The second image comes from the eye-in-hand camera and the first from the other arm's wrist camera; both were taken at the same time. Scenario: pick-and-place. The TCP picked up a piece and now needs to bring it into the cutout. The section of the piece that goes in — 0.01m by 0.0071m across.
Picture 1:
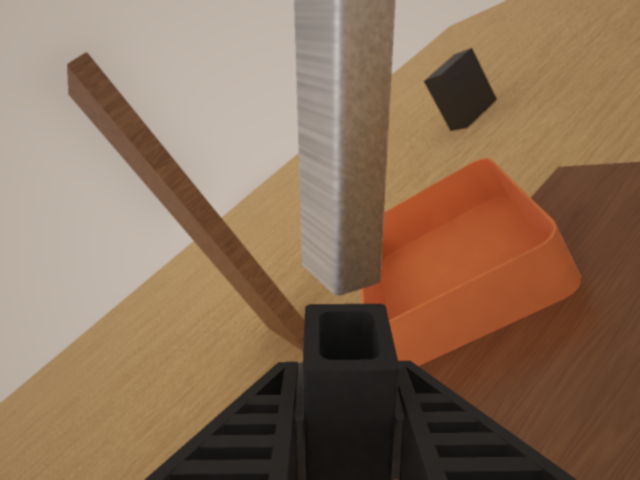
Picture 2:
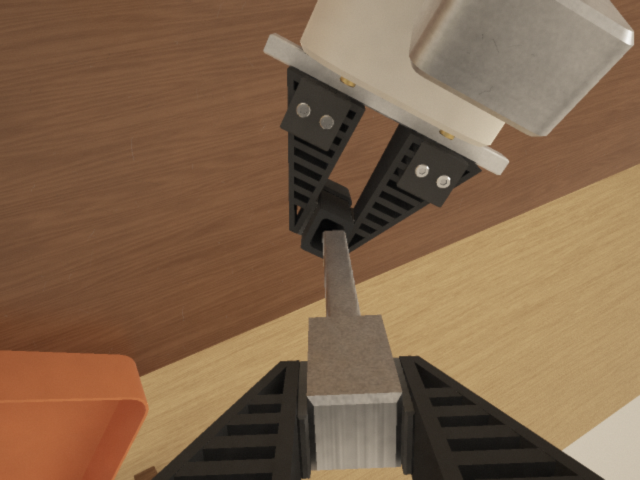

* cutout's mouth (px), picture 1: (347, 333)
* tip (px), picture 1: (339, 273)
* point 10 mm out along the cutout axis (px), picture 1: (349, 274)
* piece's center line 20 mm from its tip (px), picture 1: (341, 121)
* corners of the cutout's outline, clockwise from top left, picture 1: (318, 311), (373, 311), (381, 359), (318, 360)
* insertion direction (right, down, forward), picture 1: [0.01, 0.90, 0.44]
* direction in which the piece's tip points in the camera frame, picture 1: [0.01, 0.90, 0.44]
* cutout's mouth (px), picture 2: (327, 236)
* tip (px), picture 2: (334, 245)
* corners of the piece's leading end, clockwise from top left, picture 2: (322, 230), (345, 229), (345, 259), (323, 260)
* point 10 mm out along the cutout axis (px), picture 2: (327, 246)
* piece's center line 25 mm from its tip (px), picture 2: (337, 278)
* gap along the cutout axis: 11.2 mm
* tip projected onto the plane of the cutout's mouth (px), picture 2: (332, 233)
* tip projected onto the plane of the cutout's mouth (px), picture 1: (339, 341)
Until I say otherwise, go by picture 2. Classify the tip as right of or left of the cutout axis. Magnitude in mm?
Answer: 2.0 mm right
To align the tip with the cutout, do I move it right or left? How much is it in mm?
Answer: 2.0 mm left
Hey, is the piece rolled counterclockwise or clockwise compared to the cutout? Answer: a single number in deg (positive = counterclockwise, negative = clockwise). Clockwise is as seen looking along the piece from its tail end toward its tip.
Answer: 29
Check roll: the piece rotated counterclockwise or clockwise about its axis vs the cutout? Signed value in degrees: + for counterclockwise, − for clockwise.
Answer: 29
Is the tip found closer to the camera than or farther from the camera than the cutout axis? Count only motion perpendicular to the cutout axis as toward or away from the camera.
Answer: closer
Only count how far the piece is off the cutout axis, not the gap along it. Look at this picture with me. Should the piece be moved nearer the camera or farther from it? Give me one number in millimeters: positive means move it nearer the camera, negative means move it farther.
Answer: -0.7 mm
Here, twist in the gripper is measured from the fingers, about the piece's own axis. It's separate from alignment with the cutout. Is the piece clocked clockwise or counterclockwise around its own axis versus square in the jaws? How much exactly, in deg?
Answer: 0°
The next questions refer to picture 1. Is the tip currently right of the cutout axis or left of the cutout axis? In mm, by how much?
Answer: 1.2 mm left
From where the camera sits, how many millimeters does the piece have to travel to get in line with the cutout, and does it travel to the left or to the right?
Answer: 1.2 mm, to the right
